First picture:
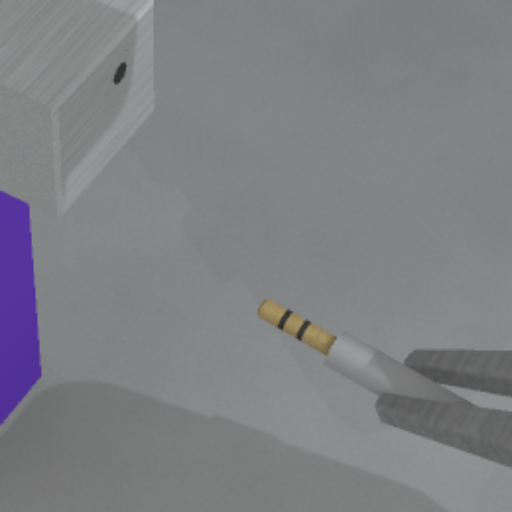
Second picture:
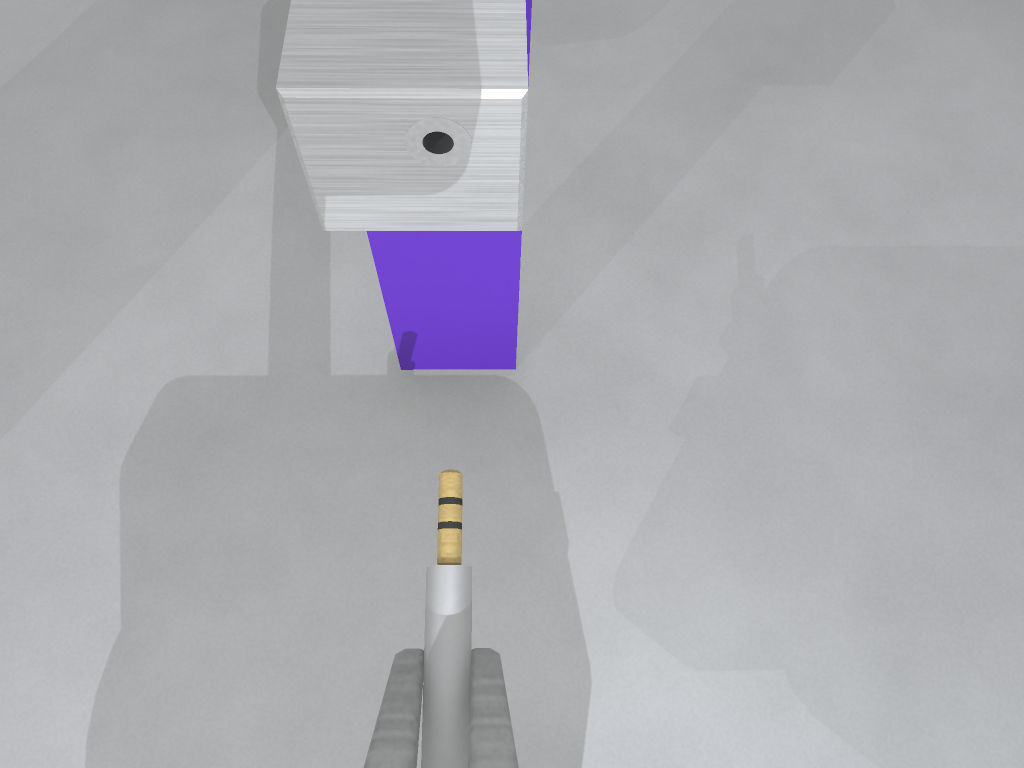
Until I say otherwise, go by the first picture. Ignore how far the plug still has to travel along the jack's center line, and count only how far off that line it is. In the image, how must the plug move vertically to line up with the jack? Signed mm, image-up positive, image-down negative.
+24 mm
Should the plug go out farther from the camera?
No
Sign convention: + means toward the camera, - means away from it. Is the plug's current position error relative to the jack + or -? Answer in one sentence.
The error is -.
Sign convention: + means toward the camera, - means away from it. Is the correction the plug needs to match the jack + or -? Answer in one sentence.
The correction is +.
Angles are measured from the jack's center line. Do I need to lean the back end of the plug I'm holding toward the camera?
Yes.
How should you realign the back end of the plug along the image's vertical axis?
Tilt it up
